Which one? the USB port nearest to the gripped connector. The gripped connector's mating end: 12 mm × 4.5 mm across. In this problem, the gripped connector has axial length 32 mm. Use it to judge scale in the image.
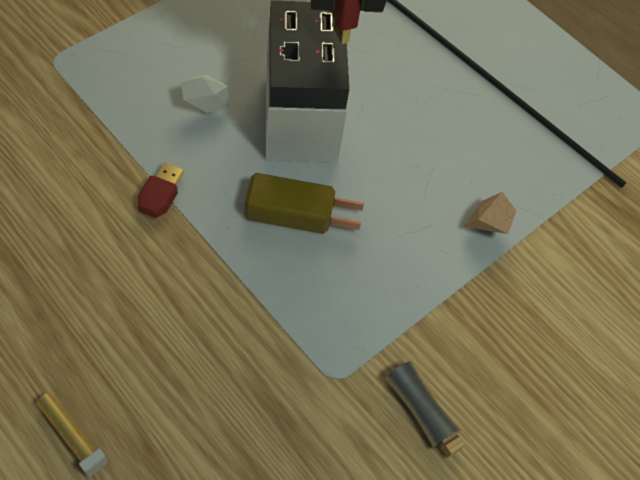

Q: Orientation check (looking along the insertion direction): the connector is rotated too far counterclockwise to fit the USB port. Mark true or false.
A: True
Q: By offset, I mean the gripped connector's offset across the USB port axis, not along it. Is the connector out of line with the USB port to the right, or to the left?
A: right
